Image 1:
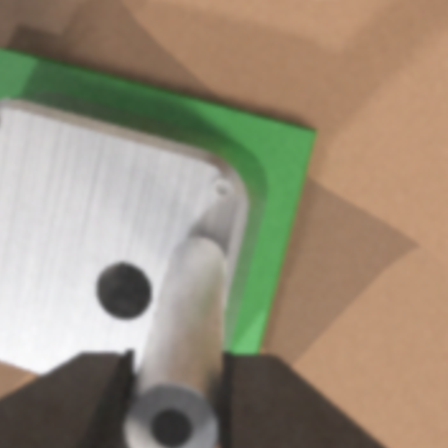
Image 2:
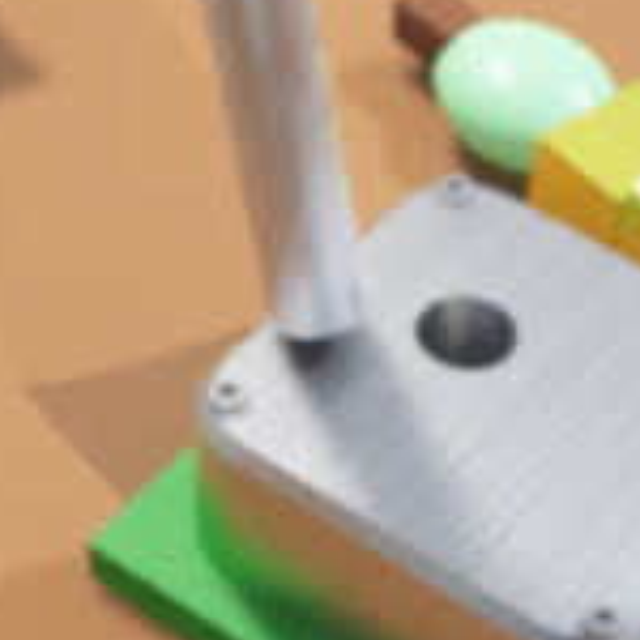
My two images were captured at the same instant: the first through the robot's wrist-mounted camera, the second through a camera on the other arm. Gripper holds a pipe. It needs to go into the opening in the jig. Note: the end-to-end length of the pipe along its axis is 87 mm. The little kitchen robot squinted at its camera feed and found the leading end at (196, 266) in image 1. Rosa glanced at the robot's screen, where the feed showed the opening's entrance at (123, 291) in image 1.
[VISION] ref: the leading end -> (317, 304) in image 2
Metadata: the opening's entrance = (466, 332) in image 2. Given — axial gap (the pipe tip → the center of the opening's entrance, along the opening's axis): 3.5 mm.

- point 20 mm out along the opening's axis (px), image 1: (90, 317)
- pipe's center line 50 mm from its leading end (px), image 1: (185, 340)
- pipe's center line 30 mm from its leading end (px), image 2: (273, 77)
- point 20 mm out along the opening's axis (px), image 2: (485, 198)
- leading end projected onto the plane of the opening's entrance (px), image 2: (315, 327)
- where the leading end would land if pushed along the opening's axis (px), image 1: (201, 262)
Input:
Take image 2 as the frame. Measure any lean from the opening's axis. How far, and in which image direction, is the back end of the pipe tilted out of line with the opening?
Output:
11.5° to the left
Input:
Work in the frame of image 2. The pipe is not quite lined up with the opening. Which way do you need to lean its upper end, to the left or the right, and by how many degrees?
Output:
To the right, 11.5°
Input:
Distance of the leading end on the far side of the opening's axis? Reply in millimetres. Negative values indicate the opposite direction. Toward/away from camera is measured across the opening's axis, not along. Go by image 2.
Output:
-1.6
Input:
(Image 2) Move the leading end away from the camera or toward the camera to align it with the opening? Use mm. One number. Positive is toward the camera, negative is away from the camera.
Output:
-1.6
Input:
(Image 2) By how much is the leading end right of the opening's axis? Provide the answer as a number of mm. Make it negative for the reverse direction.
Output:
-16.7
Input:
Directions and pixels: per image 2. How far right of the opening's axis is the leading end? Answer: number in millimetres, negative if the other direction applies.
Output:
-16.7
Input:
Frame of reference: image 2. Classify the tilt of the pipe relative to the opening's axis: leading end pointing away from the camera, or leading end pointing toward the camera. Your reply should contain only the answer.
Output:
toward
